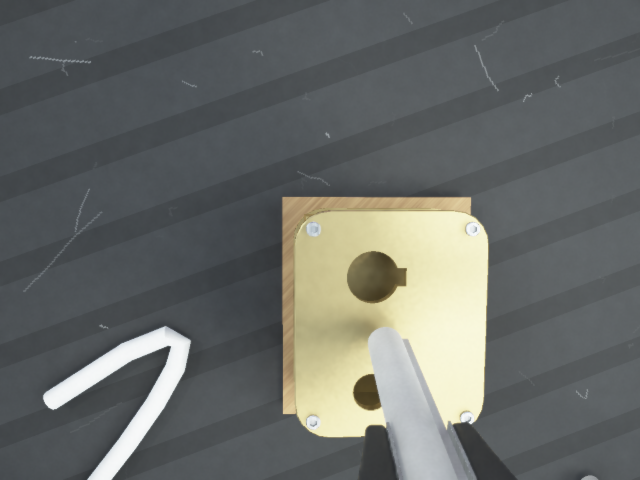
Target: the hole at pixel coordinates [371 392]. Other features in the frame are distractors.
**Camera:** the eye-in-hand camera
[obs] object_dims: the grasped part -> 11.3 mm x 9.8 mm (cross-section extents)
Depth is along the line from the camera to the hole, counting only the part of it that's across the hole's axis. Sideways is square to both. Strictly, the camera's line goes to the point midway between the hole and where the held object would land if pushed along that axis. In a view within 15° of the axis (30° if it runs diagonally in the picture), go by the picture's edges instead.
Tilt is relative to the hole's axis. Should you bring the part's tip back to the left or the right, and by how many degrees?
The left, 7°

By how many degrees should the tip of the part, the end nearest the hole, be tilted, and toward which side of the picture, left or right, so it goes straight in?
7° to the left

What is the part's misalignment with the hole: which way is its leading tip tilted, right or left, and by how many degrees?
Right, 7 degrees

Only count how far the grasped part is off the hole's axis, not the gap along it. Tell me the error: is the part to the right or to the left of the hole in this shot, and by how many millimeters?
To the right, 10.1 millimeters

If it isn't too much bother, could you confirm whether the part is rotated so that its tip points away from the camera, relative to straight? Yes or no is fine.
No

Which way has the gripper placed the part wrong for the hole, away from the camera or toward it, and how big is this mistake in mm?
Toward the camera, 14.4 mm.

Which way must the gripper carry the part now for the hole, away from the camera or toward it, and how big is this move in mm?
Away from the camera, 14.4 mm.

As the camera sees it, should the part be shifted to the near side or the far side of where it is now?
the far side
